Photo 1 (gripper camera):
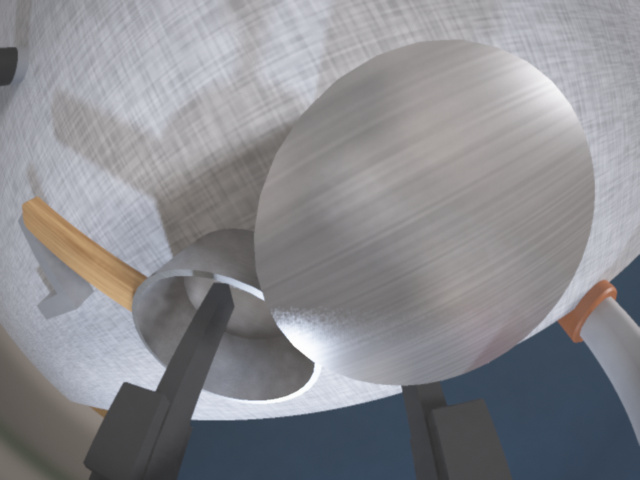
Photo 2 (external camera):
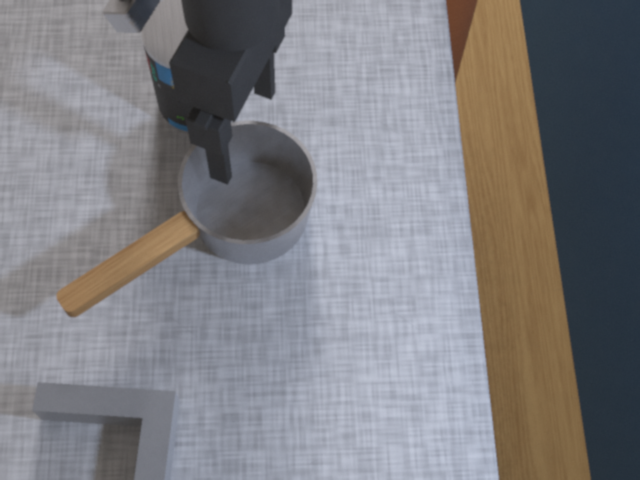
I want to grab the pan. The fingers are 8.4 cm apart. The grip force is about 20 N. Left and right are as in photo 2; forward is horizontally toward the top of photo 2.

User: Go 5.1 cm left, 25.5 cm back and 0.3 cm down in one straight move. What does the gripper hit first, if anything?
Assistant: The pan
